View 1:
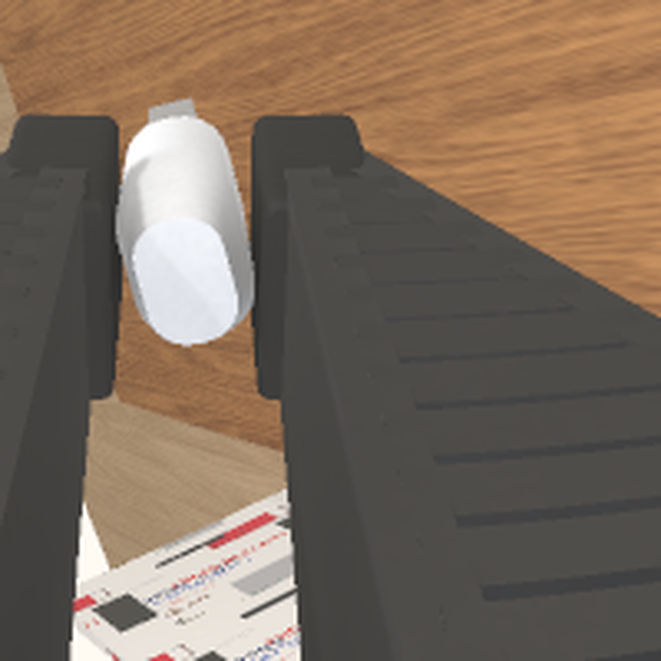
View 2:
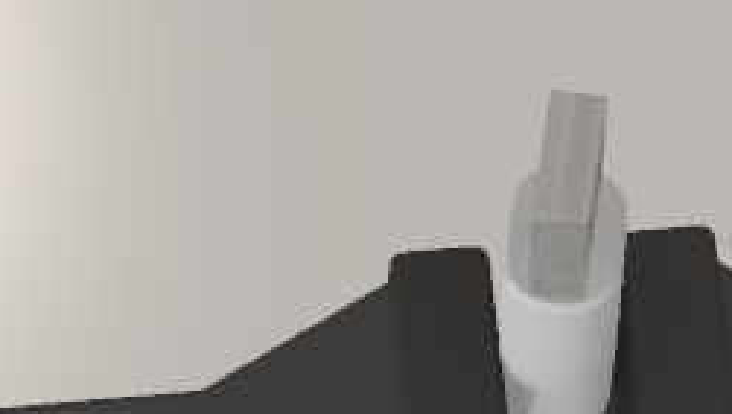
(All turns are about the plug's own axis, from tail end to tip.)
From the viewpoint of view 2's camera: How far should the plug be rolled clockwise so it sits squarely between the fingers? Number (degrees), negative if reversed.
-14

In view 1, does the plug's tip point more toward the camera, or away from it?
Away

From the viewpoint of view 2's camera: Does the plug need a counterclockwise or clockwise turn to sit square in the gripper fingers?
Counterclockwise

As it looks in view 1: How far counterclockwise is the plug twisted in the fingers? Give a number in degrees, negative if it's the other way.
14
